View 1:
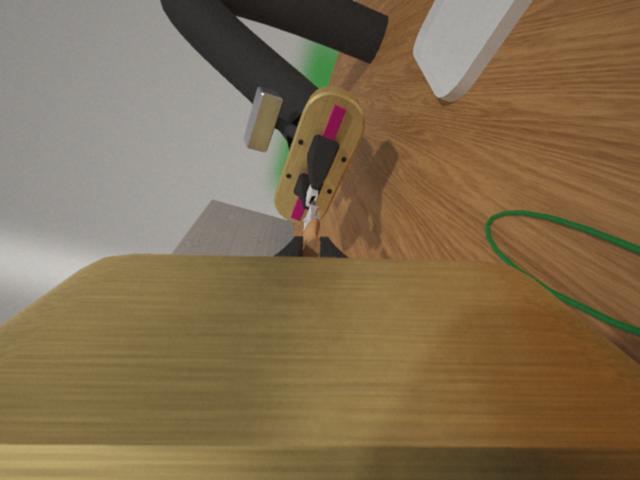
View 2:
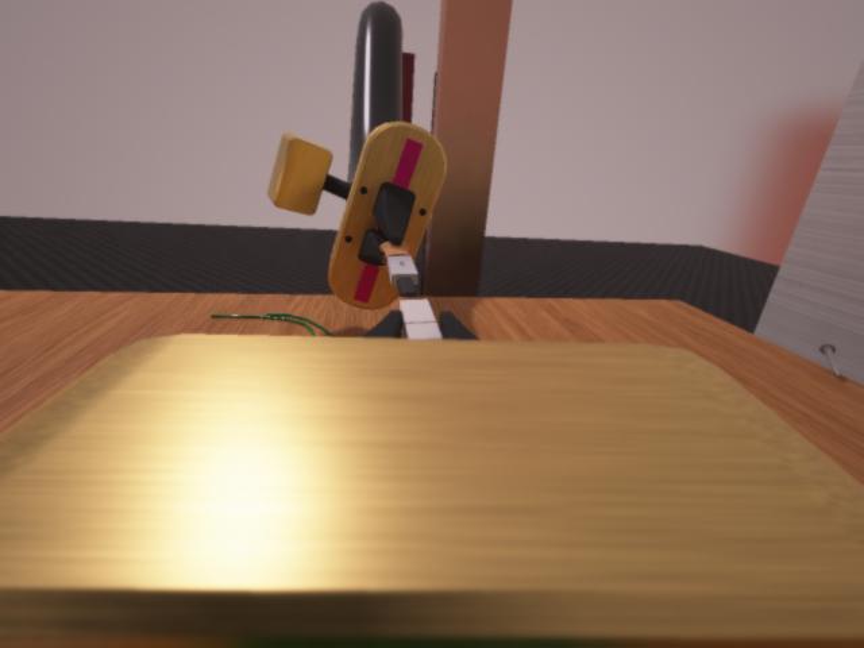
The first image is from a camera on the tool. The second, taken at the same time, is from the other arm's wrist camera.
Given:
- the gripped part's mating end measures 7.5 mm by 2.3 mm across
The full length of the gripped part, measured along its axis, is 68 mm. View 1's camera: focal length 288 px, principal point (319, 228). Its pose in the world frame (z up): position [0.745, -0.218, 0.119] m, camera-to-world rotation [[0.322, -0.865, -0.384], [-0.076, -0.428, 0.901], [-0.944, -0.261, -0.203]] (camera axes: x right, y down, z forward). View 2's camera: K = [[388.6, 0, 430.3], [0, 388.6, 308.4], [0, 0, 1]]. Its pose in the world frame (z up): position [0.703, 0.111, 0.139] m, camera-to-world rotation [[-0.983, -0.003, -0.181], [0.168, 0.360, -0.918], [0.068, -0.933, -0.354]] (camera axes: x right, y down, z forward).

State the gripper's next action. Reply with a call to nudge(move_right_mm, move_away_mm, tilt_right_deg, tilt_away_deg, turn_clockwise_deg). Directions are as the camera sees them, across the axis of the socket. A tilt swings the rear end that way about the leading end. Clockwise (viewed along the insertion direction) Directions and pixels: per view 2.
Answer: nudge(0.4, 0.3, 0, 0, 0)
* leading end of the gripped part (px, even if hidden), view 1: (311, 204)
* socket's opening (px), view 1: (312, 200)
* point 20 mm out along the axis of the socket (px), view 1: (311, 210)
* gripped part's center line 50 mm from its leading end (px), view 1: (310, 236)
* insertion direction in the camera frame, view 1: [-0.01, -0.41, 0.91]
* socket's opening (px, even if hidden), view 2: (413, 306)
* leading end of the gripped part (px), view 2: (409, 294)
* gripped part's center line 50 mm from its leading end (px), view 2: (397, 257)
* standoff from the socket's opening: 10.9 mm
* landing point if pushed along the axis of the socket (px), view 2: (412, 306)
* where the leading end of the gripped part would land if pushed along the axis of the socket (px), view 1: (312, 199)
